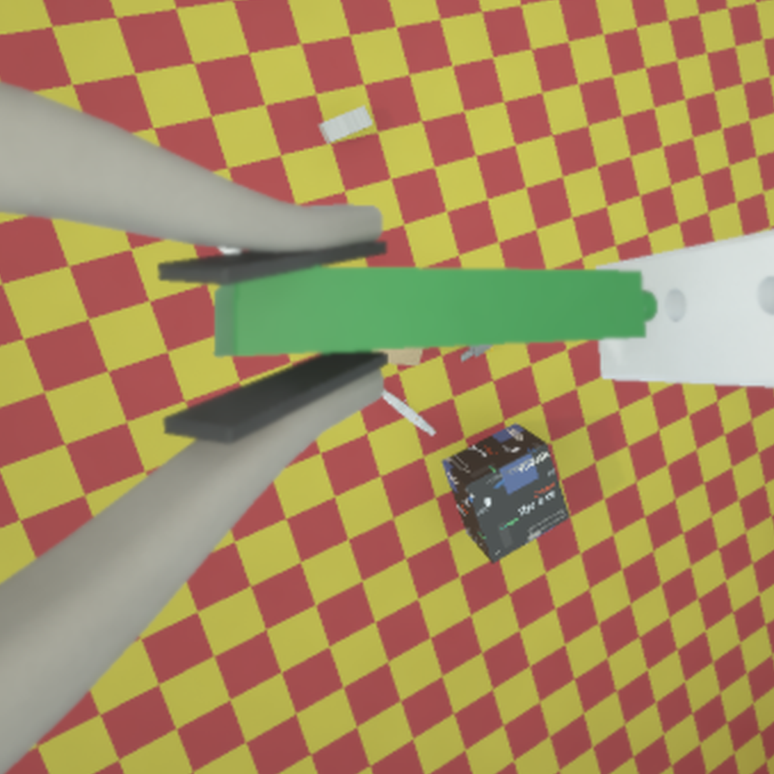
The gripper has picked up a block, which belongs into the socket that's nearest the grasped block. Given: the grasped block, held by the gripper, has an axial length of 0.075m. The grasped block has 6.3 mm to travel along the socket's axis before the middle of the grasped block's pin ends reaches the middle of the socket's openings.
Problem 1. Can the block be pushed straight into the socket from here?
Yes. It's lined up and straight, so guide it straight in.
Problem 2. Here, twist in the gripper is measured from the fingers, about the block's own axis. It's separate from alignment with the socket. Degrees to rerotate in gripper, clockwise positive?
+14°
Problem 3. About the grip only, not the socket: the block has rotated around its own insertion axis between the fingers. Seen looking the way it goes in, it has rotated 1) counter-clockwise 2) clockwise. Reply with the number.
1
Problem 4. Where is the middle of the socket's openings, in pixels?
[641, 308]
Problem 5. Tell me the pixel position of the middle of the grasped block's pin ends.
[617, 309]
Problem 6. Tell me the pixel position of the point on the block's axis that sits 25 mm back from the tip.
[509, 311]
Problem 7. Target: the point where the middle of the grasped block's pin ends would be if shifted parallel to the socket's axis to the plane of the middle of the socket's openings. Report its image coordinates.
[641, 308]
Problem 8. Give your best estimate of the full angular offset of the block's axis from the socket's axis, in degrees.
0
